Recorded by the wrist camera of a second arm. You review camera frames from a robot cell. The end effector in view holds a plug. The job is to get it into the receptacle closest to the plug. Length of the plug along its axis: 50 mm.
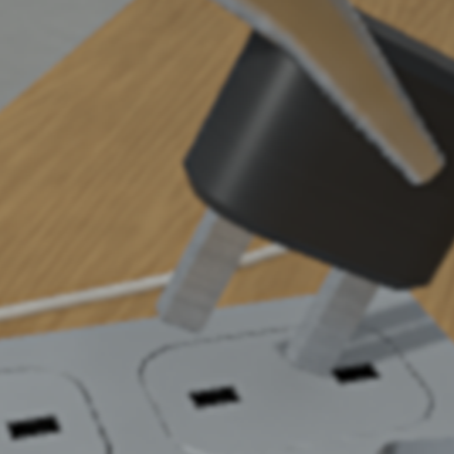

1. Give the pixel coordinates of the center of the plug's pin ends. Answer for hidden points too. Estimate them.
(242, 345)
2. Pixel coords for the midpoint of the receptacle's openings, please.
(286, 385)
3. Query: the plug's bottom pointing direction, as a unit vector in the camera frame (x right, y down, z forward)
[-0.49, 0.83, 0.26]
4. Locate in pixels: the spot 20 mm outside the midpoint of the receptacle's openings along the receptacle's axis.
(290, 264)
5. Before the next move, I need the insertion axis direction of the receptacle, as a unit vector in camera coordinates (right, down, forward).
[-0.06, 0.86, 0.50]
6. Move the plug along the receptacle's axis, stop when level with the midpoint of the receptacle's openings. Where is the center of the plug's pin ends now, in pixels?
(241, 384)
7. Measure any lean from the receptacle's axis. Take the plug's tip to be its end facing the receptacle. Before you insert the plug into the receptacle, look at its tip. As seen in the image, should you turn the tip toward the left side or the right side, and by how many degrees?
The right side, 26 degrees
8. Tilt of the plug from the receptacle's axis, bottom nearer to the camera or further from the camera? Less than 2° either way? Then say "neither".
nearer
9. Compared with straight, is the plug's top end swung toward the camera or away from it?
The top end is swung away from the camera.
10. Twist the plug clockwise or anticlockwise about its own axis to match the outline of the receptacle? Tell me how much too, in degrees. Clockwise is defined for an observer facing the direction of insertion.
anticlockwise, 2°
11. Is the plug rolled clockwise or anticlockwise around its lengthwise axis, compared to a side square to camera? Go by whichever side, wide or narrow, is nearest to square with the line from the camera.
anticlockwise
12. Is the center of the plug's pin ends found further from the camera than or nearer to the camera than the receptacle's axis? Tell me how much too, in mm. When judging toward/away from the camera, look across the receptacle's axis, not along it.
0 mm
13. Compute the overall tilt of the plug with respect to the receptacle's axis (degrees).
28°
